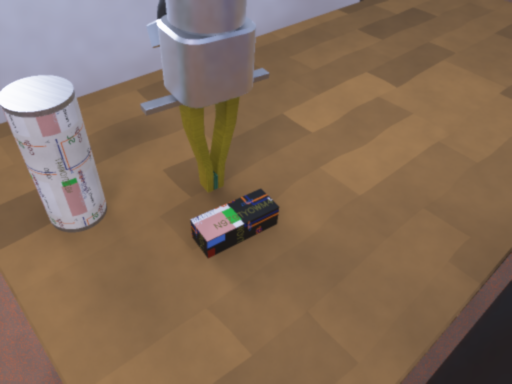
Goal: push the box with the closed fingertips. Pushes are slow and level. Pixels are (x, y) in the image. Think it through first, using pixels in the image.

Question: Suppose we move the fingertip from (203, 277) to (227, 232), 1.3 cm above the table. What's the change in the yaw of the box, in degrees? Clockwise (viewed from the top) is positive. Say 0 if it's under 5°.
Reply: Center of mass: (235, 221)
Looking along the push, its line passes 0.1 cm left of the center of mass.
The fingertip meets that side 55° from head-on, so it slides along it, and the force ends up left of the center of mass.
That turns it clockwise.
Answer: 16
